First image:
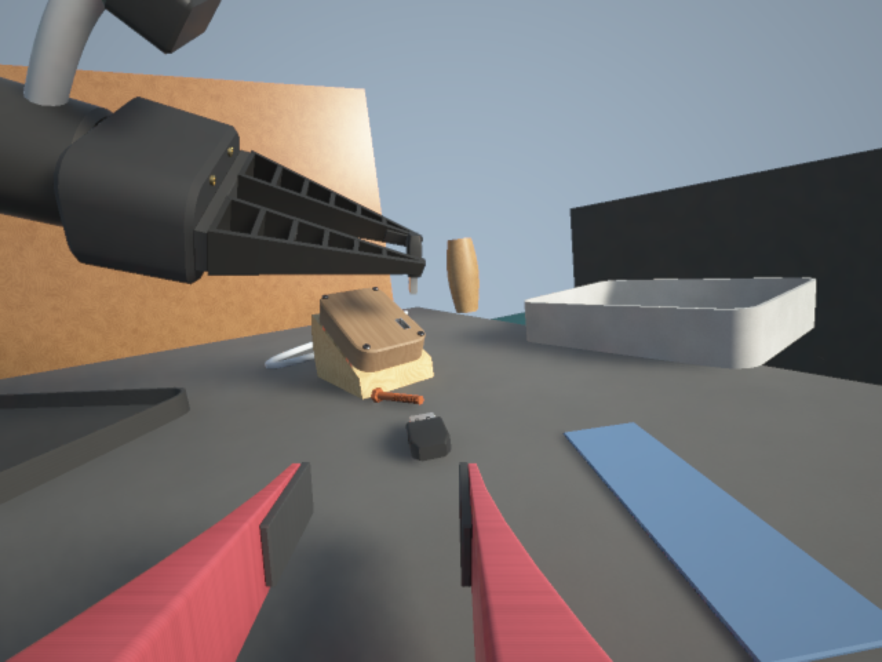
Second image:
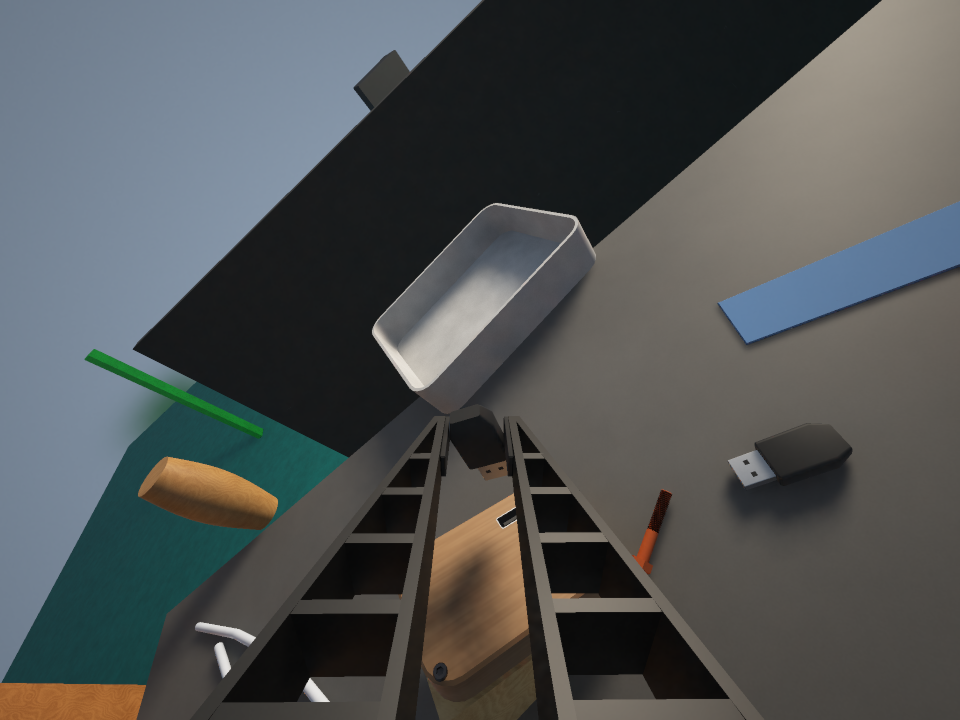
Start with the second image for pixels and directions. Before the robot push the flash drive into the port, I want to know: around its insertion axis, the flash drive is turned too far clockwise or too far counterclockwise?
Too far clockwise

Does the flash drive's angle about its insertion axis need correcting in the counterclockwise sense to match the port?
Yes.

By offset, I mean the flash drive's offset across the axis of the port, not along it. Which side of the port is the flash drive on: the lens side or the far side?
the far side

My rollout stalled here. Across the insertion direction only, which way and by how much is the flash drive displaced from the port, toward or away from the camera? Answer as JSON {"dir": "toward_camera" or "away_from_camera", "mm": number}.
{"dir": "away_from_camera", "mm": 4}

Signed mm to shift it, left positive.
-1 mm

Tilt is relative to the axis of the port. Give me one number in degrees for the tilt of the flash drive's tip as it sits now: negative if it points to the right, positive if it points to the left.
-10°

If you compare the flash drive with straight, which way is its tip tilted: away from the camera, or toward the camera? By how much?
Away from the camera, 4 degrees

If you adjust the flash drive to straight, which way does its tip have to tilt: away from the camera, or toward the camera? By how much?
Toward the camera, 4 degrees
